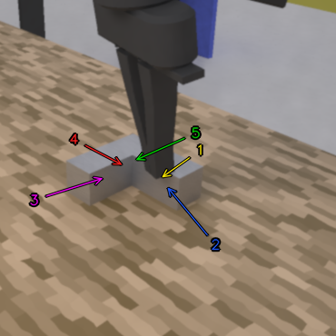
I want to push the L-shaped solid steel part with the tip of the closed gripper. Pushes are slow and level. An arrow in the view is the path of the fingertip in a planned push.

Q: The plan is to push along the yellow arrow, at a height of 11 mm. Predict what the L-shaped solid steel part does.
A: It slides, and turns clockwise by about 20° (seen from above).

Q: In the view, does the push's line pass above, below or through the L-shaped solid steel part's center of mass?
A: Below it

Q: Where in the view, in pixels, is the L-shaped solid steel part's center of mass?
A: (134, 171)
